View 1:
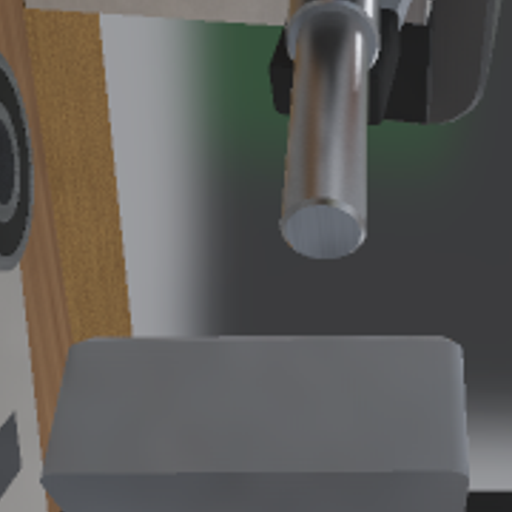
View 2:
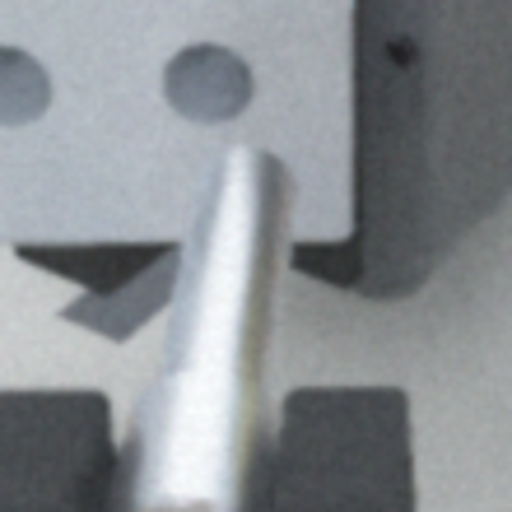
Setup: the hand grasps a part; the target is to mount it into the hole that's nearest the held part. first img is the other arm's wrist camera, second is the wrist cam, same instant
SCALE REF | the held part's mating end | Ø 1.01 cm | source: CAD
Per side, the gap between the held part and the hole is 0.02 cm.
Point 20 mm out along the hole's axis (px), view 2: [192, 179]
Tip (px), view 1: [323, 233]
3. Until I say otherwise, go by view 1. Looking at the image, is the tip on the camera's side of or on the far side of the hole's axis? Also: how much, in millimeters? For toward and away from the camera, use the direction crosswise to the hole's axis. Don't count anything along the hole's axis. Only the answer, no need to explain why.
Camera's side, 5.7 mm
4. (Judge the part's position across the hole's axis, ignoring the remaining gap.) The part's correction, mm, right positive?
0.8 mm
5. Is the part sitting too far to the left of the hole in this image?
Yes
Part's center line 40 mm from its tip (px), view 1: [333, 27]
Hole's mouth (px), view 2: [208, 84]
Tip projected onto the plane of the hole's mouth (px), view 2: [258, 85]
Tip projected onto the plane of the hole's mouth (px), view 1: [316, 382]
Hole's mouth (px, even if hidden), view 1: [322, 410]
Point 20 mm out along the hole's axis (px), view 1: [328, 272]
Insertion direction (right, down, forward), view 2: [0.02, -0.58, 0.82]
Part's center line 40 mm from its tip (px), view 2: [202, 463]
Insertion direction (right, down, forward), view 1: [0.01, 0.87, -0.49]
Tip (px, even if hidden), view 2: [248, 186]
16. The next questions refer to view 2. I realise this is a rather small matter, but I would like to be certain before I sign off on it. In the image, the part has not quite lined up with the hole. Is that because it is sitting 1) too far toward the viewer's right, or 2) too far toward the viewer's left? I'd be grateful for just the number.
1
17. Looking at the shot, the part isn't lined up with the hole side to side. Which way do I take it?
Left
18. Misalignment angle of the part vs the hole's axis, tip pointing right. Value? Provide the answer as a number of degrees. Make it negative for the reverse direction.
+1.9
